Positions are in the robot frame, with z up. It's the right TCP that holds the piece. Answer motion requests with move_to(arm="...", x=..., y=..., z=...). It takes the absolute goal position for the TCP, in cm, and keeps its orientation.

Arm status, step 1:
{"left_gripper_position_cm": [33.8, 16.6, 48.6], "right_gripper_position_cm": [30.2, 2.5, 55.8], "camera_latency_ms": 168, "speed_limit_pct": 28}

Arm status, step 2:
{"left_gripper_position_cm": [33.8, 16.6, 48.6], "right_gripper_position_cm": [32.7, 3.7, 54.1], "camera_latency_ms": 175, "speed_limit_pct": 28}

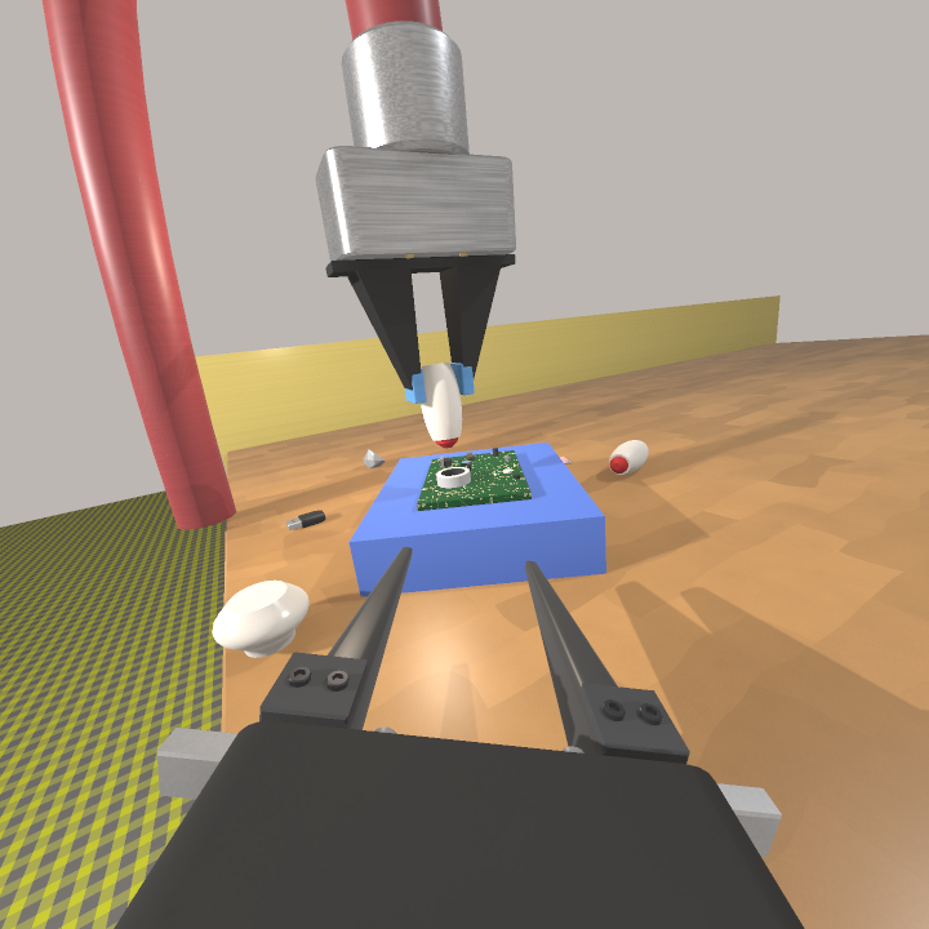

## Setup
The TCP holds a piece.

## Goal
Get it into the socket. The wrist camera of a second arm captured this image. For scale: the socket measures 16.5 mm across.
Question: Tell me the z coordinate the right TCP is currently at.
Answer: 54.1 cm
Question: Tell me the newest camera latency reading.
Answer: 175 ms
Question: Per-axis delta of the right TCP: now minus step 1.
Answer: [2.5, 1.2, -1.7]
